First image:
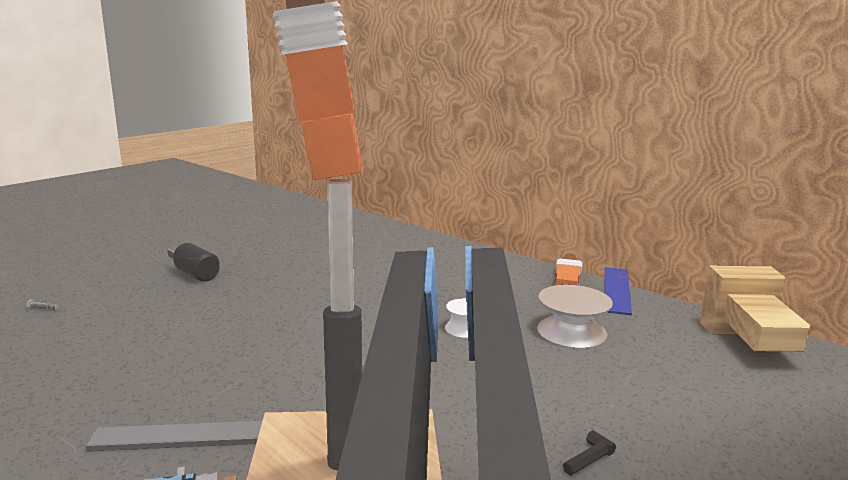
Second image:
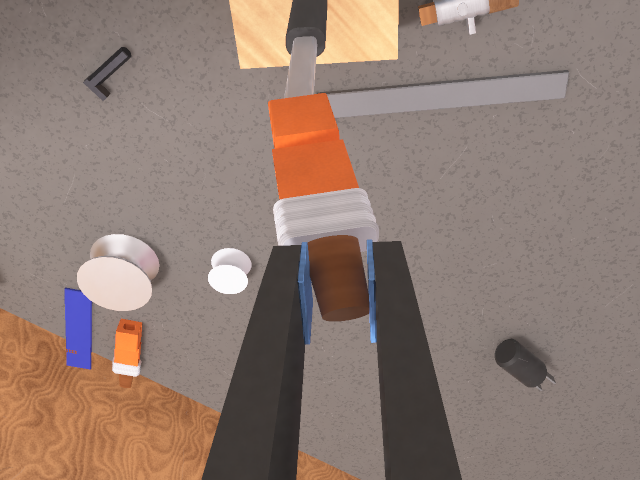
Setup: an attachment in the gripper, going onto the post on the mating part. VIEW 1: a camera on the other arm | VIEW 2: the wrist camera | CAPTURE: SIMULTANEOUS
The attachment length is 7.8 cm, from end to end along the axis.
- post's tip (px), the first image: [339, 180]
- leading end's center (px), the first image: [338, 172]
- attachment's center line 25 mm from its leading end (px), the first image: [324, 102]
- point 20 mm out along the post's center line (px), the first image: [338, 124]
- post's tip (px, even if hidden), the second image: [297, 108]
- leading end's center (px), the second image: [299, 117]
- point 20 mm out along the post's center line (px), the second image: [293, 142]
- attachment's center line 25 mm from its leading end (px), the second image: [310, 164]
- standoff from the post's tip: 2 mm
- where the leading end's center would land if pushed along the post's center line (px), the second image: [299, 114]
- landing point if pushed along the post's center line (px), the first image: [338, 179]
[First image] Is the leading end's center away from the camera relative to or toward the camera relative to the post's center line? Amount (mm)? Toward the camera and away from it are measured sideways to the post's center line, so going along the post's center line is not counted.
away, 2 mm
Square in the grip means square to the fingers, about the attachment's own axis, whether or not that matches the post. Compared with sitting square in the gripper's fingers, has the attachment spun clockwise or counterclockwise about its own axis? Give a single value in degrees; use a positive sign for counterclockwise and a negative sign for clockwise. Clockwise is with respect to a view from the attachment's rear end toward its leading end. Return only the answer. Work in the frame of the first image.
0
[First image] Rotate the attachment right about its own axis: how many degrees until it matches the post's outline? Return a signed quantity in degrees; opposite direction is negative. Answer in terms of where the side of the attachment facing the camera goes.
0
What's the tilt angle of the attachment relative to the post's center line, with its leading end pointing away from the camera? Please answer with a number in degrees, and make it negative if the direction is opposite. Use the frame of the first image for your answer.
-3
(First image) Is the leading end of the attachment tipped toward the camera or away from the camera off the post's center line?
toward
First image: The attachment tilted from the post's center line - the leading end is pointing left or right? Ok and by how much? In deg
right, 10°
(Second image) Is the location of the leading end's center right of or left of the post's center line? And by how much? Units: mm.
right, 1 mm
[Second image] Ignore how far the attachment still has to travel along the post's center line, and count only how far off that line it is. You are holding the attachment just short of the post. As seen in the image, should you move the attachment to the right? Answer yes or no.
No
